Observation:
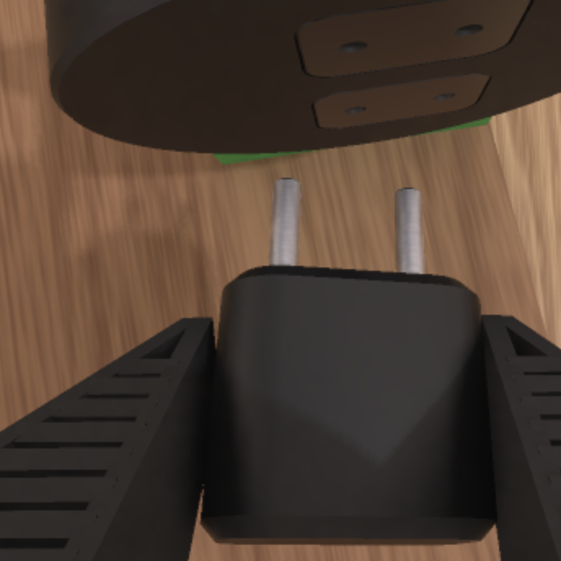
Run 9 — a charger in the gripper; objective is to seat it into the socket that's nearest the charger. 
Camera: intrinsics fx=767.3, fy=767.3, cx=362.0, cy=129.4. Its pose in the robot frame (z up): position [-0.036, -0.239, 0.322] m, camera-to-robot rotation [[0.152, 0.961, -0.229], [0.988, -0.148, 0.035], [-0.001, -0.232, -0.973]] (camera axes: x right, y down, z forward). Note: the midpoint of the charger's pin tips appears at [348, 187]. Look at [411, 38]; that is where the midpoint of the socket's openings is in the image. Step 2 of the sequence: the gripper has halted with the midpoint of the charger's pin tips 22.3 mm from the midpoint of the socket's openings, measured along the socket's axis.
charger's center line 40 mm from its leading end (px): [345, 465]
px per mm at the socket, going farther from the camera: 2.1
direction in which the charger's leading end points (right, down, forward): [0.00, -0.86, 0.50]
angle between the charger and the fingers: 38°
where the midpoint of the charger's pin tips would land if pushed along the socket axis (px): [328, 52]

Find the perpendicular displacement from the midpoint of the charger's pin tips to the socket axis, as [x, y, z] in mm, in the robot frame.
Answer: [0.0, 13.6, 1.0]

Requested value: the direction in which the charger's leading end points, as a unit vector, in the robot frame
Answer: [-0.95, 0.15, -0.29]

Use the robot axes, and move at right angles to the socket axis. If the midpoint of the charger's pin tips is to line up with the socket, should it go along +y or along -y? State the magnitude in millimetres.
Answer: +y, 13.6 mm

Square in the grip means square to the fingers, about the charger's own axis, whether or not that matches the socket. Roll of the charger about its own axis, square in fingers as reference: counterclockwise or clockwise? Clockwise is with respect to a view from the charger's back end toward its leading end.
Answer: clockwise

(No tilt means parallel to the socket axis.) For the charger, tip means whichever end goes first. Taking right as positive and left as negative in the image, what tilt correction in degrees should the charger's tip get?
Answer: -7°

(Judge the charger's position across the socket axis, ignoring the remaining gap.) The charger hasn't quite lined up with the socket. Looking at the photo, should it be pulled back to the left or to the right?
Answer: It should be pulled back to the right.

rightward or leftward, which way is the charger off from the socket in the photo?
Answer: leftward

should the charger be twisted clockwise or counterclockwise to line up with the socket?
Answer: counterclockwise

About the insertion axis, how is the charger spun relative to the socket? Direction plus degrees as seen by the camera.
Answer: CW 12°

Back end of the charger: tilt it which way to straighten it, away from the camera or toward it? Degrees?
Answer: Away from the camera, 17°

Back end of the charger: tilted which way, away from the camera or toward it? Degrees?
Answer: Toward the camera, 17°

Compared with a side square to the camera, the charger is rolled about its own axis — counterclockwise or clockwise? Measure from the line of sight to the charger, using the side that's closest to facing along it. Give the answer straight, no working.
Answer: clockwise
